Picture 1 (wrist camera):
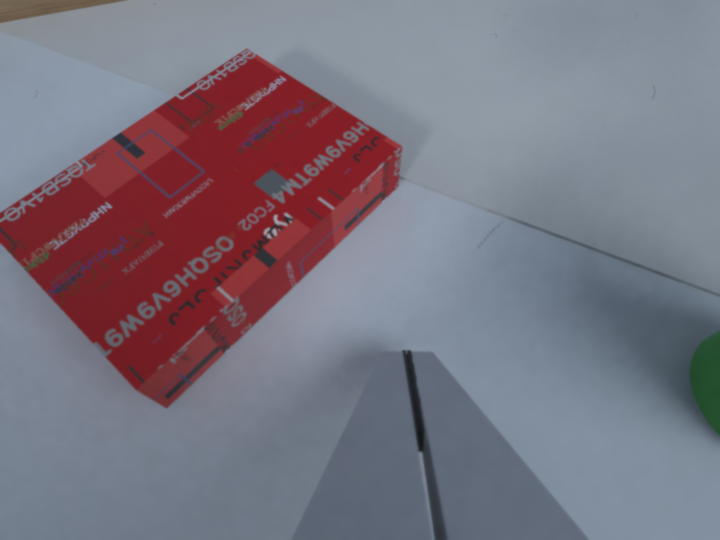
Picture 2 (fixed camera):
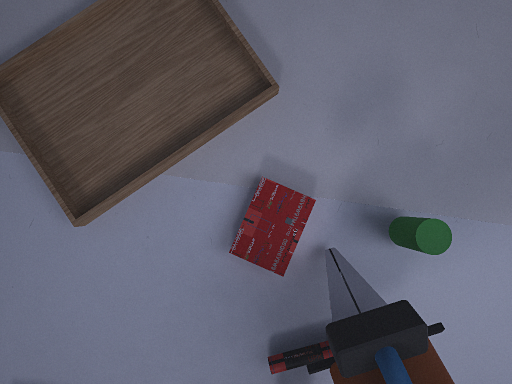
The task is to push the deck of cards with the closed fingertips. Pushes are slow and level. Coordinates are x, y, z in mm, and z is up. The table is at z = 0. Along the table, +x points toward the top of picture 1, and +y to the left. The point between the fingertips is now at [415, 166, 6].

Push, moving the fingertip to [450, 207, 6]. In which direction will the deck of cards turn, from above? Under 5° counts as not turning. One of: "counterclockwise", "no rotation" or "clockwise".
no rotation

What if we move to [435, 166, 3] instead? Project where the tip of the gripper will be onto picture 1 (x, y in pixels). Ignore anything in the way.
[401, 284]

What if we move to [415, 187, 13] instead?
[309, 349]

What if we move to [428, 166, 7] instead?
[403, 301]

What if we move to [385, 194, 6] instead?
[270, 507]
